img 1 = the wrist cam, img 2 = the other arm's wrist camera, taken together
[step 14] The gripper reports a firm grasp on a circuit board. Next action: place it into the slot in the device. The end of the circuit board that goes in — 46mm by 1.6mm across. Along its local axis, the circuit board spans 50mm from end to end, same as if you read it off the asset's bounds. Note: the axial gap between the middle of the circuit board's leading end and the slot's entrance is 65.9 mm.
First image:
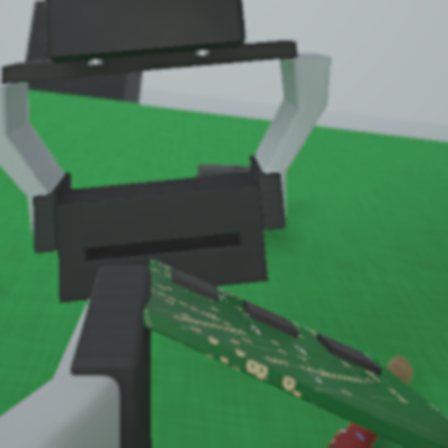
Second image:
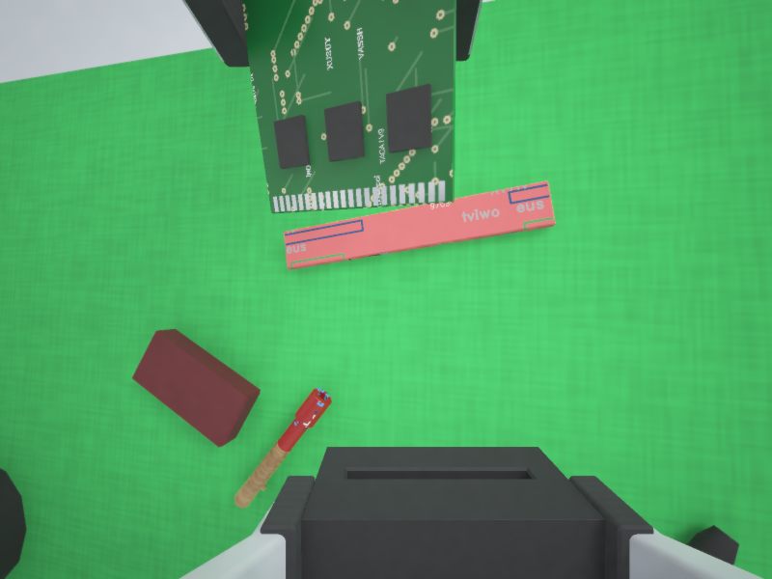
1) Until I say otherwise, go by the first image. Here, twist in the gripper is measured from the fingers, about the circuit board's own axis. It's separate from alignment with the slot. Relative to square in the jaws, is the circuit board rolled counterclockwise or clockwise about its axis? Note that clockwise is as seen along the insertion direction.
Clockwise
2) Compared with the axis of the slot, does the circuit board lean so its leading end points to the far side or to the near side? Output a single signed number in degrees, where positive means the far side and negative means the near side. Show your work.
Leading end at [258, 311]
30 mm back along its center line: [291, 353]
If it were straight, that would be at [287, 415]
The difference has a component of 56.8 px to the near side
At about 8.13 px/mm, that's 56.8 / 8.13 = 7.0 mm
Its tail end leans asin(7.0 / 30) = 13° that way, so its leading end points to the far side
So: 13
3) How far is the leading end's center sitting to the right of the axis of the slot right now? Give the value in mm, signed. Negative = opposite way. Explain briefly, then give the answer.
Leading end at [258, 311], slot at [163, 247]
Gap along the axis ≈ 65.9 mm
Pushed straight in, it lands at [230, 207]
Its miss has a component of 69.3 px right
Scale that way ≈ 3.21 px/mm
Offset = 69.3 / 3.21 = 21.6 mm
So: 21.6
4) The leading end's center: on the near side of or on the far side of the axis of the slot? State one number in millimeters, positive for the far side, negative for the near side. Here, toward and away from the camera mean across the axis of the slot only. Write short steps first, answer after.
The first image: leading end at [258, 311], slot at [163, 247]
The second image: leading end at [349, 209], slot at [437, 472]
Let g be the gap along the axis, d the offset away from the first image's camera, and s the offset to the right in the first image
s ≈ 21.6 mm
In the first image it looks 9.1 mm out along the axis: 0.32 g + 0.93 d - 0.16 s = 9.1
In the second image it looks 47.9 mm out along the axis: 0.84 g + 0.54 d - 0.1 s = 47.9
Solving: g = 65.4 mm, d = -9.0 mm
So: -9.0
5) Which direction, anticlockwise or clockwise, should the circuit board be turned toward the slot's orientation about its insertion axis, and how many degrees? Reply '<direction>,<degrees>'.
anticlockwise,26
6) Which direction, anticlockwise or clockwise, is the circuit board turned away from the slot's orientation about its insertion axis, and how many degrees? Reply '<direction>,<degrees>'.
clockwise,26
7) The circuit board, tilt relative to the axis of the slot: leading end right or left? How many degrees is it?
Left, 3 degrees
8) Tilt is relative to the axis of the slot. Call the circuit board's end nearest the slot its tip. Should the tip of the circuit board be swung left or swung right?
It should be swung right.
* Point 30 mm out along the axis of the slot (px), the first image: [159, 292]
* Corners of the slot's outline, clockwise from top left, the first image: [85, 249], [240, 234], [241, 246], [86, 261]
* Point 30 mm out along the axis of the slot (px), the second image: [438, 358]
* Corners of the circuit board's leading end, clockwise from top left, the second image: [272, 213], [450, 202], [452, 202], [277, 213]
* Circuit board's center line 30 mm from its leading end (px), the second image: [336, 49]
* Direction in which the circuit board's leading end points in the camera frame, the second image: [0.05, 0.96, 0.26]
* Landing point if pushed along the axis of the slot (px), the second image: [350, 499]
